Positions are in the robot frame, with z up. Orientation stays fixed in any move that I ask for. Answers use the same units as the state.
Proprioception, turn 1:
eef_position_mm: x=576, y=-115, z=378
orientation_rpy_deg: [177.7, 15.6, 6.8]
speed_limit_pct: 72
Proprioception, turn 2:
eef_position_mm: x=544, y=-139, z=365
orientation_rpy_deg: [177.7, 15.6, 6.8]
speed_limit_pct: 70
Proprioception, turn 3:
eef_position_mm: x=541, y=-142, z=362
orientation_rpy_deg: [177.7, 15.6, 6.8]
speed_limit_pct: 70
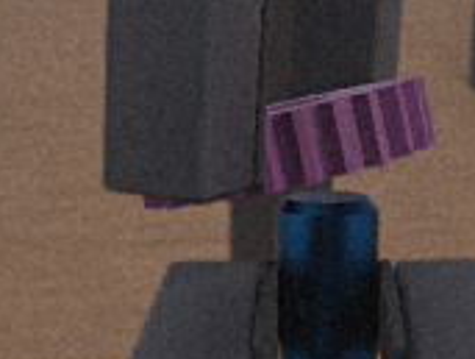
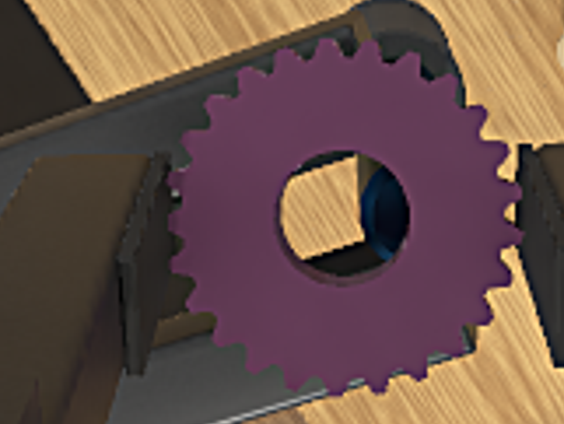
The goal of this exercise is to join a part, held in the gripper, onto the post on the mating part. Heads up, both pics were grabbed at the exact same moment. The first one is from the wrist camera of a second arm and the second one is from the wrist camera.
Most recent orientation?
[177.7, 15.6, 6.8]
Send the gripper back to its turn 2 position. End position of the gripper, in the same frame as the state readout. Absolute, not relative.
x=544, y=-139, z=365
